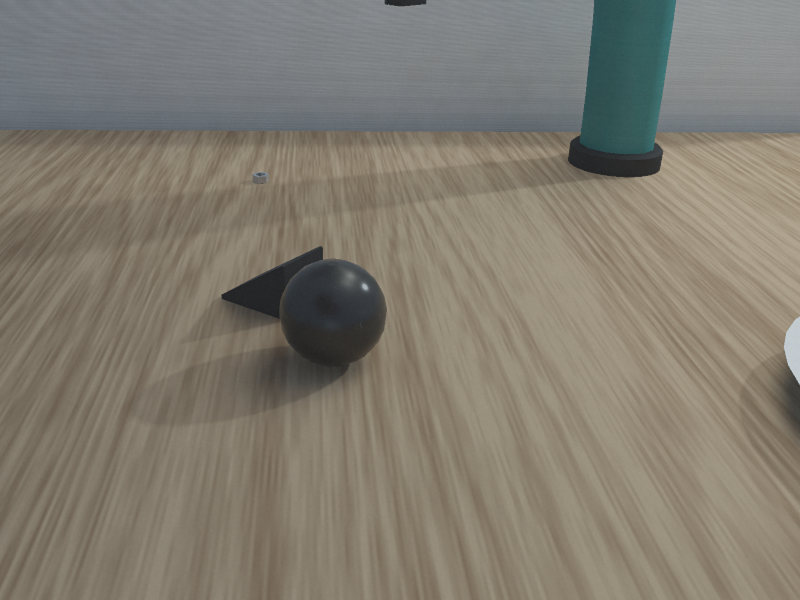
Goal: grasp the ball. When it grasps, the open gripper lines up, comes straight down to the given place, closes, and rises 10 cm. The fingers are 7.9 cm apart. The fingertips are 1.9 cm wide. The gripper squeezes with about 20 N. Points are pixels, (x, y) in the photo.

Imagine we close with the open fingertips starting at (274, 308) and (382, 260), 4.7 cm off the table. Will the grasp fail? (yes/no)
yes
